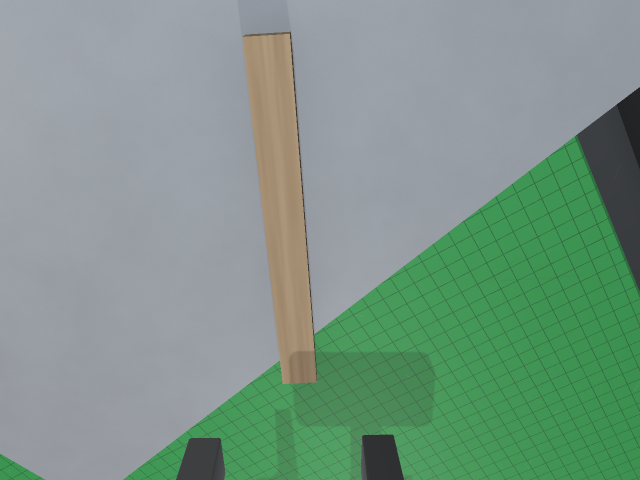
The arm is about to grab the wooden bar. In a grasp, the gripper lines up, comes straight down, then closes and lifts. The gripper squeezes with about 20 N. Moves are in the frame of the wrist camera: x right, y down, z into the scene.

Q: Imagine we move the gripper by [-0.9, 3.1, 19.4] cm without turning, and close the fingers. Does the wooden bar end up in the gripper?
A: Yes
